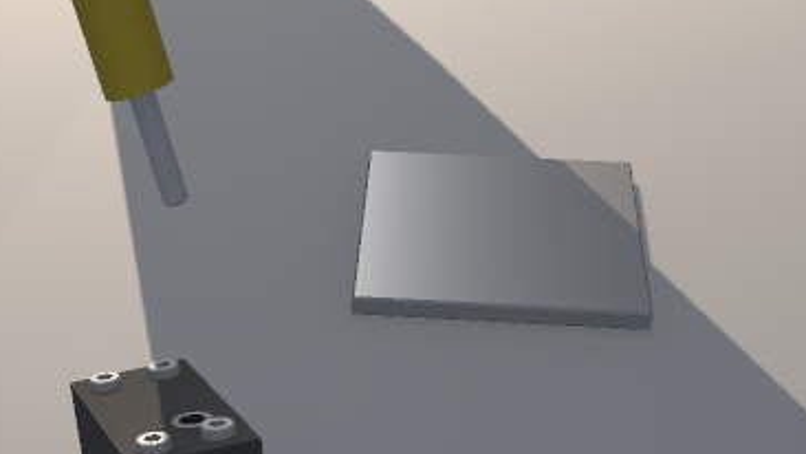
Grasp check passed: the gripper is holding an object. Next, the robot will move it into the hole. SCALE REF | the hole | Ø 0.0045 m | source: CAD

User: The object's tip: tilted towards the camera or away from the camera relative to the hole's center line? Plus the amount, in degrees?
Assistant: Away, 2°

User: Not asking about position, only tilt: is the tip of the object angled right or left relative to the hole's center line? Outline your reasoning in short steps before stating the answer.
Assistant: Tip at [177, 203]
20 mm back along its center line: [135, 75]
If it were straight, that would be at [159, 68]
The difference has a component of 25.3 px left
At about 6.8 px/mm, that's 25.3 / 6.8 = 3.7 mm
Its rear end leans asin(3.7 / 20) = 11° that way, so its tip points right
=> Right
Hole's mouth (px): [192, 419]
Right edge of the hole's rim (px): [205, 418]
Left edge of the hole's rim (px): [178, 421]
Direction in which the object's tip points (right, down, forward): [0.28, 0.83, 0.48]
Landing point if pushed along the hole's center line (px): [203, 412]
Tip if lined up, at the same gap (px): [164, 208]
